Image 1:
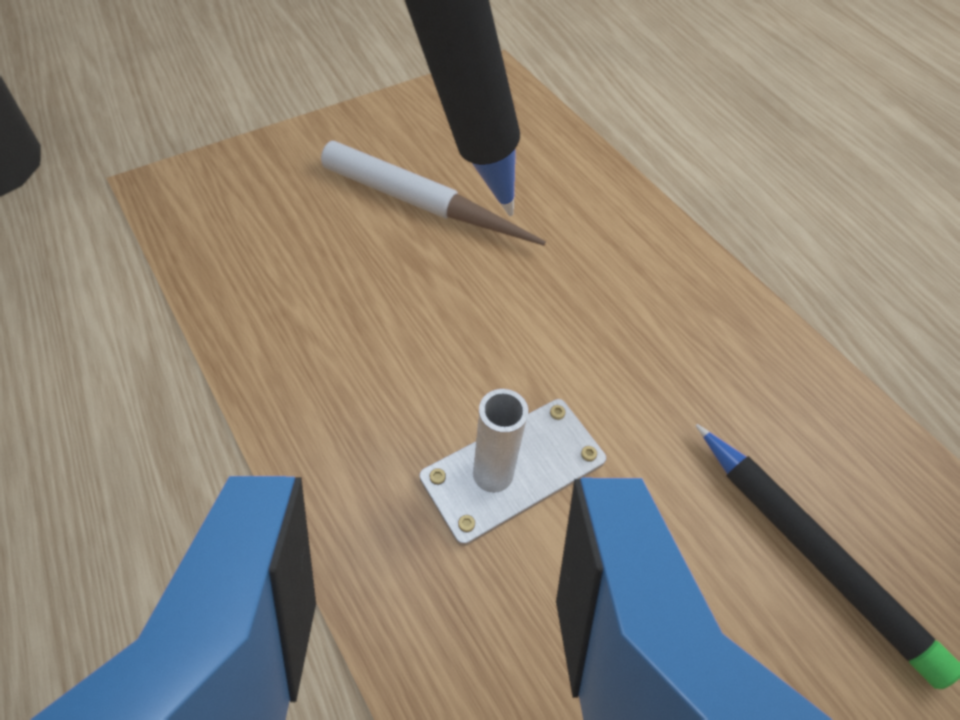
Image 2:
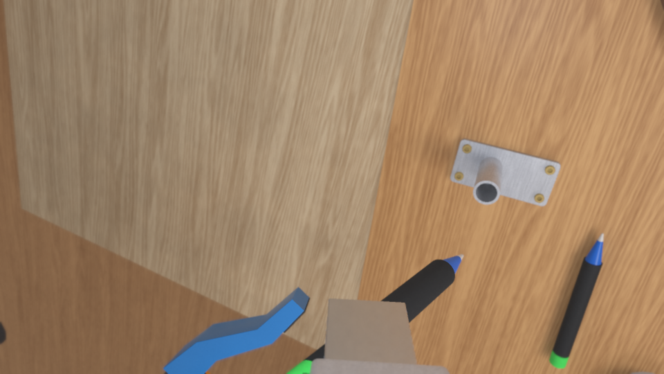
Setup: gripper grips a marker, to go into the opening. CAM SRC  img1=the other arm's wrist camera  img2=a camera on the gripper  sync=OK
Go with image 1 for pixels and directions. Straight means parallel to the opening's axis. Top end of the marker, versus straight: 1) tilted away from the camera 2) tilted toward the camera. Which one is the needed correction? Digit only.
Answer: 1
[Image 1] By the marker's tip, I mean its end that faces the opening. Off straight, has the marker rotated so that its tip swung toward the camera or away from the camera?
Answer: Away from the camera
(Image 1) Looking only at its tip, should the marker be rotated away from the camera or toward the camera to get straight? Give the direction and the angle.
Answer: Toward the camera, 10°
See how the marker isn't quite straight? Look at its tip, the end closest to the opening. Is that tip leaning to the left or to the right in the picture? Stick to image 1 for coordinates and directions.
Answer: Right
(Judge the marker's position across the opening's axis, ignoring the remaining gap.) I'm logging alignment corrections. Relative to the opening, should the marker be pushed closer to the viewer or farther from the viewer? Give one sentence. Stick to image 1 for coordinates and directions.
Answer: It should be pushed farther from the viewer.
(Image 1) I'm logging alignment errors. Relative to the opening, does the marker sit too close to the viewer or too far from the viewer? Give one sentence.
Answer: It sits too close to the viewer.
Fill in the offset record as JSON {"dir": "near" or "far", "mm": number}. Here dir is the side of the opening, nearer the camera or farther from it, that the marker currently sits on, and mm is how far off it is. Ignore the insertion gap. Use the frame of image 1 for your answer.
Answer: {"dir": "near", "mm": 2}
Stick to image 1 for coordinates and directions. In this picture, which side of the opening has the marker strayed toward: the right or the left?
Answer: It has strayed toward the left.
